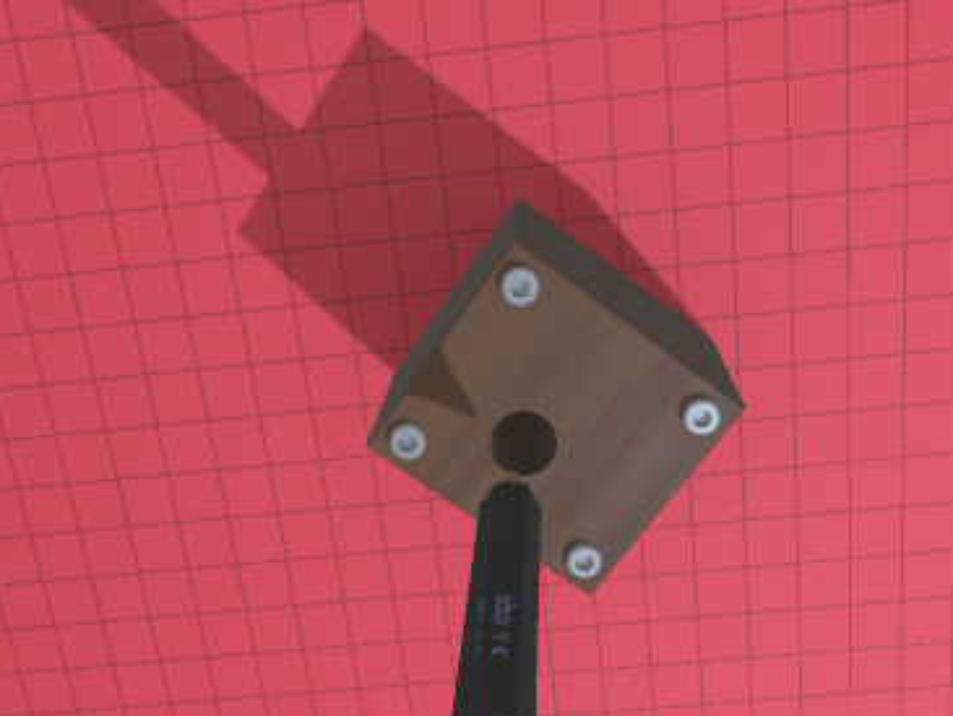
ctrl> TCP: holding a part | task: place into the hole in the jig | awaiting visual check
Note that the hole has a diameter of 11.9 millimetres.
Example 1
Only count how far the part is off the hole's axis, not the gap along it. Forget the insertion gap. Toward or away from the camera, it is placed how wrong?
Too far away from the camera
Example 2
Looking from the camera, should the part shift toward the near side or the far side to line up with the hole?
Near side
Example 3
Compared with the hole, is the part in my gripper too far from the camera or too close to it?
It's too far from the camera.
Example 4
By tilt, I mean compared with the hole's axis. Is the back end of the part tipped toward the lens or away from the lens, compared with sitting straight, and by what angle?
Away from the lens, 3.1°
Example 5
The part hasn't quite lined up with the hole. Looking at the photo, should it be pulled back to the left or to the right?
It should be pulled back to the right.
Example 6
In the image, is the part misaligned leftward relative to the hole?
Yes
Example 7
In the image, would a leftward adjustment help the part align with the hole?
No
